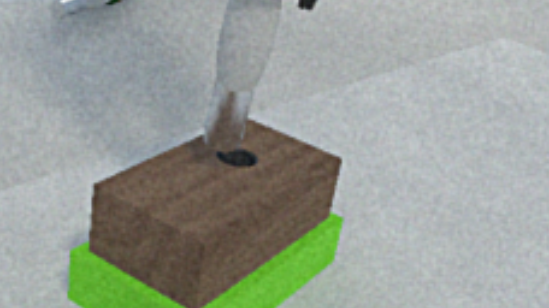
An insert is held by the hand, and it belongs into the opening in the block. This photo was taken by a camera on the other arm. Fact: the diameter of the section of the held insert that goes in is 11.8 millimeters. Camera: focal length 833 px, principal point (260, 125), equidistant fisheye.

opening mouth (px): (237, 157)
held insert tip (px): (221, 140)
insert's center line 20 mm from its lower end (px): (234, 87)
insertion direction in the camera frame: [-0.16, 0.90, 0.41]
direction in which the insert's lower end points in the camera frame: [-0.21, 0.77, 0.60]
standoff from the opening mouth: 10.2 mm
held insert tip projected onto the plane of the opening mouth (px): (217, 169)
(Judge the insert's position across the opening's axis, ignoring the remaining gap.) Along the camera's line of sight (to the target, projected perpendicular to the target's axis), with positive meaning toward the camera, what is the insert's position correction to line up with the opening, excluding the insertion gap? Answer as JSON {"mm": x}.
{"mm": -10.7}
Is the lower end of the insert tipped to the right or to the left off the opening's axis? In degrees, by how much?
3.9 deg left
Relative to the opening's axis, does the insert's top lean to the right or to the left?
right
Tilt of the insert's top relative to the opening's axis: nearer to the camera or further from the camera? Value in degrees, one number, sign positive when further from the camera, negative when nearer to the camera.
-12.8
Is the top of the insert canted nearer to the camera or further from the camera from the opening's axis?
nearer
